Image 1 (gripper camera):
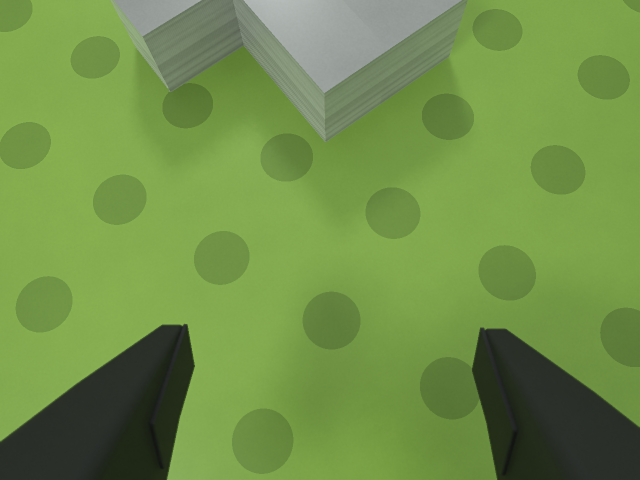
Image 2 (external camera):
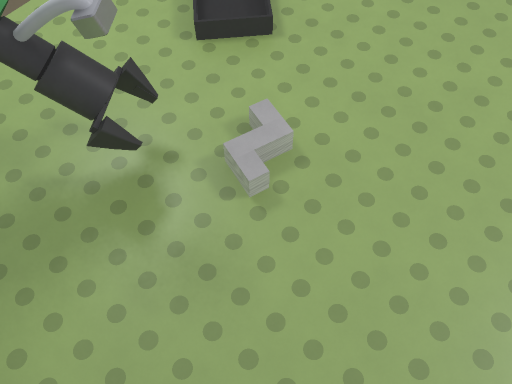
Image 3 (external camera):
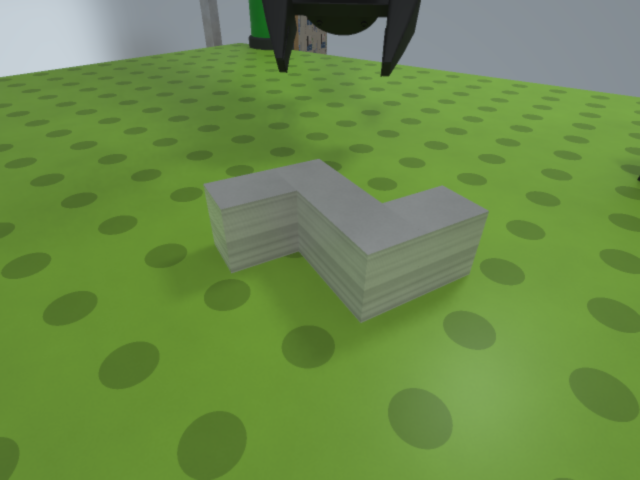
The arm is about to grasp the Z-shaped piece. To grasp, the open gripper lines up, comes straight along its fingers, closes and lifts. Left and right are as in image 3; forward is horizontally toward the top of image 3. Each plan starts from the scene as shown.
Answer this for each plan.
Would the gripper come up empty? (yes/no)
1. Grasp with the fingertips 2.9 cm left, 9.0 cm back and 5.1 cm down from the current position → yes
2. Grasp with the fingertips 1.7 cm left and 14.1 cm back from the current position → yes
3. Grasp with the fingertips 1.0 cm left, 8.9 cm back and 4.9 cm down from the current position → yes
